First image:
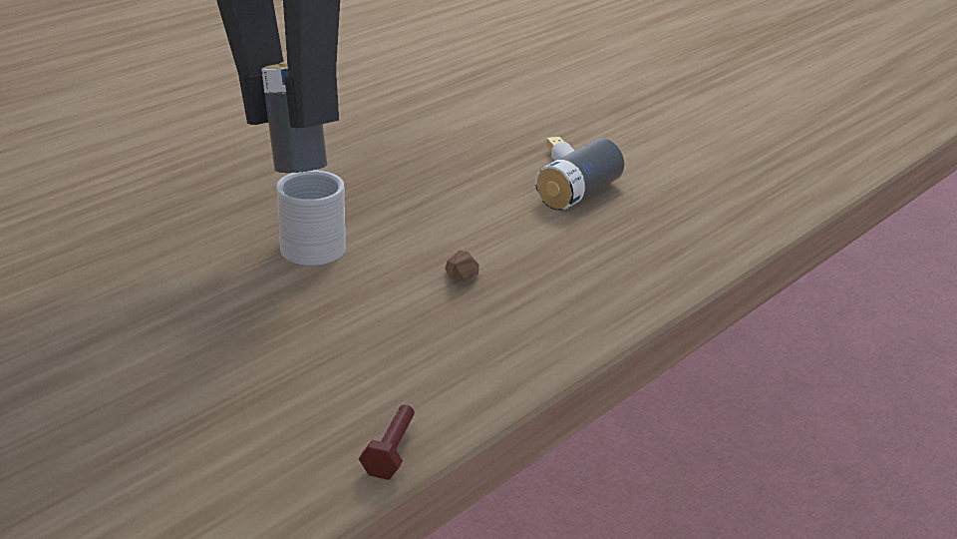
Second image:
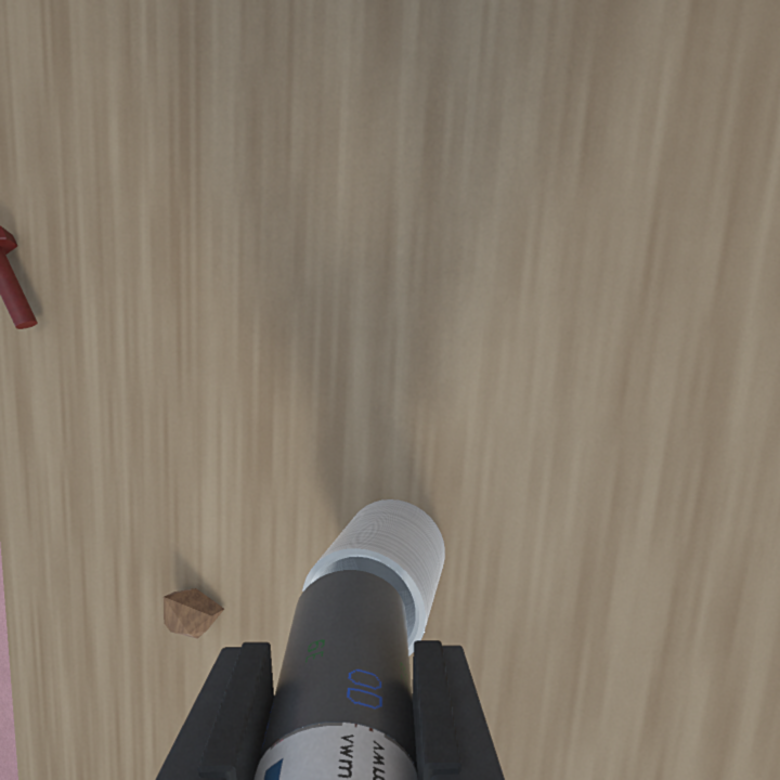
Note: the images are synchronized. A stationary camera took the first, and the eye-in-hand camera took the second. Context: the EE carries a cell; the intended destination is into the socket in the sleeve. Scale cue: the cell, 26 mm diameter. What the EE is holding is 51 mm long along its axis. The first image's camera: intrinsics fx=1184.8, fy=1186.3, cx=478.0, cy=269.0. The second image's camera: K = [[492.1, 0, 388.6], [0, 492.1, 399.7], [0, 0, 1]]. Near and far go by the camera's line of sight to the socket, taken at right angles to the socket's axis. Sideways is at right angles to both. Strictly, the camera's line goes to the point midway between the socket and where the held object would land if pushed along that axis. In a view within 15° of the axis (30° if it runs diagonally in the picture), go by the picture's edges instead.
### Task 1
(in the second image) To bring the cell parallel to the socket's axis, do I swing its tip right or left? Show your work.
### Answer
Tip at (350, 616)
30 mm back along its center line: (340, 735)
If it were straight, that would be at (296, 713)
The difference has a component of 50.0 px right
At about 5.8 px/mm, that's 50.0 / 5.8 = 8.6 mm
Its back end leans asin(8.6 / 30) = 17° that way, so its tip points left
So: Right
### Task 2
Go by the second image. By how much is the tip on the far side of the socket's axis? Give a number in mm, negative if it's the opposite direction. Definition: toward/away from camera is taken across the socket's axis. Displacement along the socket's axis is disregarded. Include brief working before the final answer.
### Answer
The second image: tip at (350, 616), socket at (361, 609)
The first image: tip at (301, 167), socket at (310, 185)
Let g be the gap along the axis, d the offset away from the second image's camera, and s the offset to the right in the second image
s ≈ -1.6 mm
In the second image it looks 2.6 mm out along the axis: 0.58 g + 0.81 d + 0.01 s = 2.6
In the first image it looks 8.6 mm out along the axis: 0.89 g + 0.12 d + 0.44 s = 8.6
Solving: g = 11.1 mm, d = -4.7 mm
So: -4.7
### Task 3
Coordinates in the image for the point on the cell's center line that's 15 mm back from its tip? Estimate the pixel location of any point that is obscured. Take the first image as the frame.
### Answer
(297, 137)
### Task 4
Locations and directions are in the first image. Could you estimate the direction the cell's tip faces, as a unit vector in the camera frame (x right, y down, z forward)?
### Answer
[0.08, 0.96, 0.27]
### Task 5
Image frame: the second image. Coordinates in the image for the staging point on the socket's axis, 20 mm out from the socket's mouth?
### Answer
(335, 660)
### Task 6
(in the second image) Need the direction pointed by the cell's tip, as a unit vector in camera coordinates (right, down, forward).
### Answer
[-0.02, -0.28, 0.96]
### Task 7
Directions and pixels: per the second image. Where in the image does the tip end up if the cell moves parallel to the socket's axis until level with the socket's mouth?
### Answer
(364, 592)
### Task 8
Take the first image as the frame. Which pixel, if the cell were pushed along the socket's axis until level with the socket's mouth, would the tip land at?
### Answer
(302, 188)
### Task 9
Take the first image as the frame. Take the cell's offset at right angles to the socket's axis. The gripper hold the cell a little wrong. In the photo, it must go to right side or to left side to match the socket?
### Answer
Right side
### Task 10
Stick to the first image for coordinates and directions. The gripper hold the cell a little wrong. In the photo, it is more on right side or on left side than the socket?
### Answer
Left side
